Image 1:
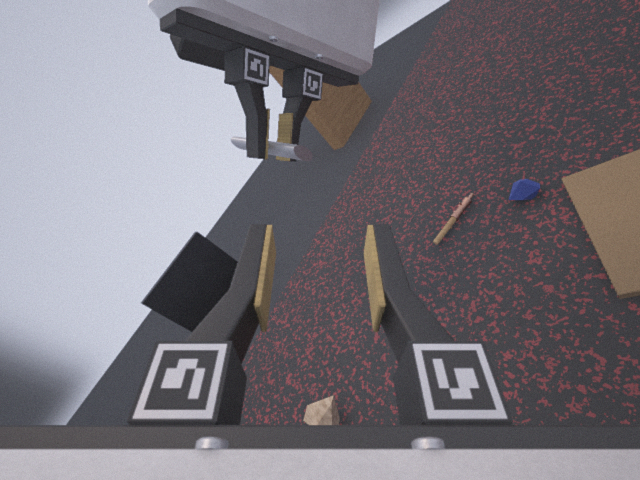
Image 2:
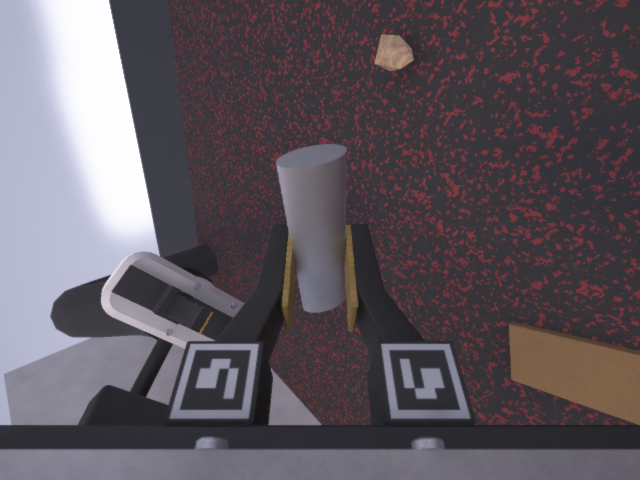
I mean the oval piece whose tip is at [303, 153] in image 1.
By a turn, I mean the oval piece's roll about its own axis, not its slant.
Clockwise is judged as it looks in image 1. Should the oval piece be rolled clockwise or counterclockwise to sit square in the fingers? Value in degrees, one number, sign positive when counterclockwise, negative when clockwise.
16

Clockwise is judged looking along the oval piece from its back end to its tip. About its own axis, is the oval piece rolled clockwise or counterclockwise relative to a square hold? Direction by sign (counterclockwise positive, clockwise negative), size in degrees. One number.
16

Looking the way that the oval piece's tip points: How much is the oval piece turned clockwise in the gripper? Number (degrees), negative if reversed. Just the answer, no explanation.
-16
